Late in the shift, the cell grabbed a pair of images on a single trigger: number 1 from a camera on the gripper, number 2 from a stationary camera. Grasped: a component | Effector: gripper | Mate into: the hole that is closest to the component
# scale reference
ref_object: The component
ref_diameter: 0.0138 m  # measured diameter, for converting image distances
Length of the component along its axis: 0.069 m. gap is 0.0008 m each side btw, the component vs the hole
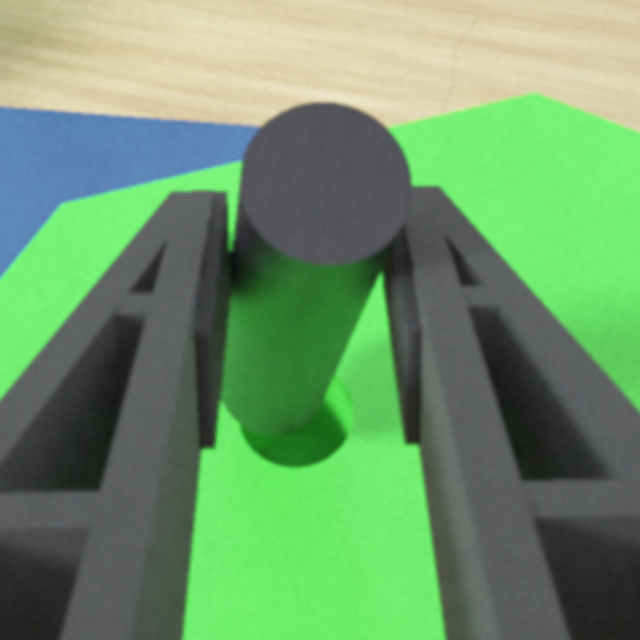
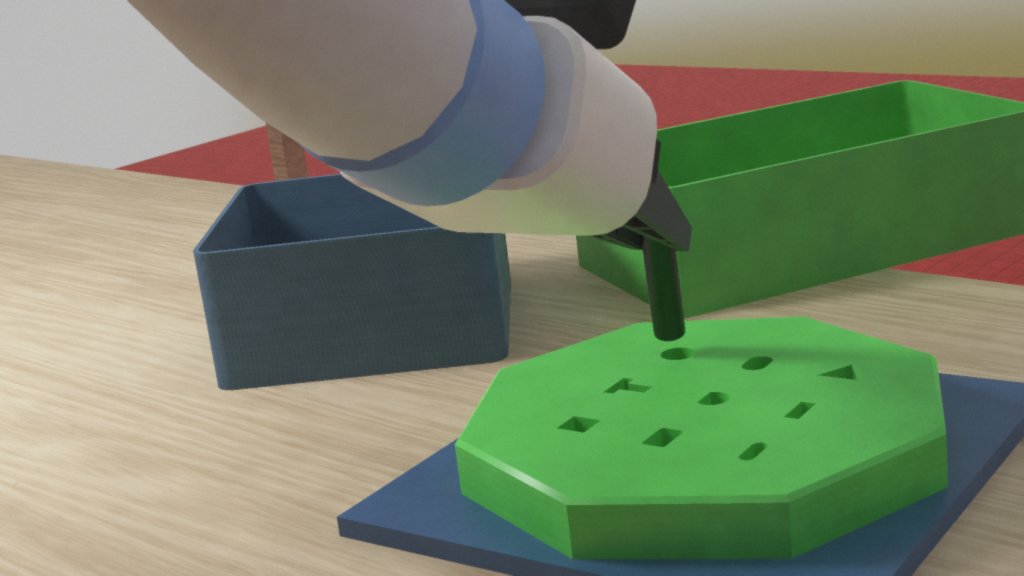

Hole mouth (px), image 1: x=295, y=413
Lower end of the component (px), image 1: x=272, y=378
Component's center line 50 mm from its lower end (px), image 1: x=306, y=255
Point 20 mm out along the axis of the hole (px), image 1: x=293, y=333
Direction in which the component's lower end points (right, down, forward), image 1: [-0.09, 0.44, 0.89]
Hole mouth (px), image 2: x=678, y=353
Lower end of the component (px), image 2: x=669, y=331
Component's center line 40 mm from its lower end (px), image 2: x=659, y=254
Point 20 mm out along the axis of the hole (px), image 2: x=674, y=309
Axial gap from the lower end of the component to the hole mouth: 10.1 mm
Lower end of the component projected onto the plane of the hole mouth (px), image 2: x=671, y=353
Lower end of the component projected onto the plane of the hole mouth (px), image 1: x=274, y=417
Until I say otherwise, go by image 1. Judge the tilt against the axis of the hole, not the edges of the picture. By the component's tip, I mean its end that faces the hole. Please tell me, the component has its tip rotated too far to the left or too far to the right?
Too far to the left.
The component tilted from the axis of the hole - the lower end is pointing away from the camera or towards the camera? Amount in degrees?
Away, 16°
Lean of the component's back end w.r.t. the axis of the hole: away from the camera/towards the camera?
Towards
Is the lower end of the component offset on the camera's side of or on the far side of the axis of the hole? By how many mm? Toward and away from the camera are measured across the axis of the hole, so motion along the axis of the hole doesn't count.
Camera's side, 0.4 mm
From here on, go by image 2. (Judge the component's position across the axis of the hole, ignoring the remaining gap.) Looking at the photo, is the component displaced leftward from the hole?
Yes
